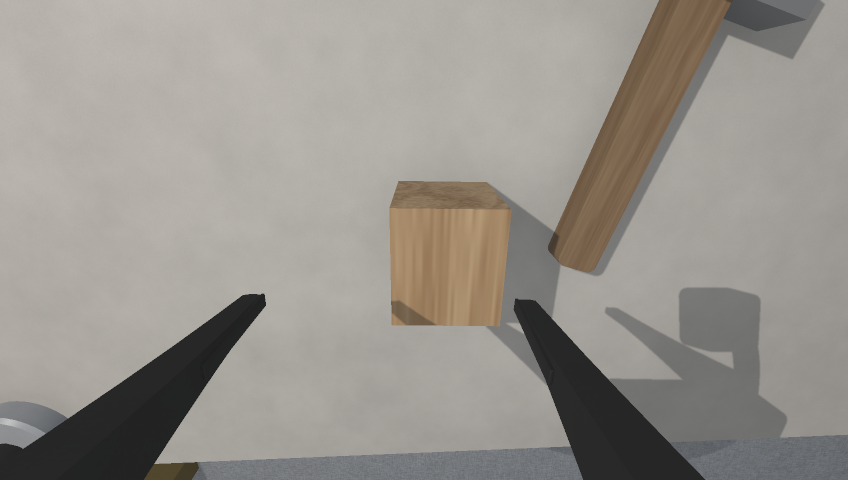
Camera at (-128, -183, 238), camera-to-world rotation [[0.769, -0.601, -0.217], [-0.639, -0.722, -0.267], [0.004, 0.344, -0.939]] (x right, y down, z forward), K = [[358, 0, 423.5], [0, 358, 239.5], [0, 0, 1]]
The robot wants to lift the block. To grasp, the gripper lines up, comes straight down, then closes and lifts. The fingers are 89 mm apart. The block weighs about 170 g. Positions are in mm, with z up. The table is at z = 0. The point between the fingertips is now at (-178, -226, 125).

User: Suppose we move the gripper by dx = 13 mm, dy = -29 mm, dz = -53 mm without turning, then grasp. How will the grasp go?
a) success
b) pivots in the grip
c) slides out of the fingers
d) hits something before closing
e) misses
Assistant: e
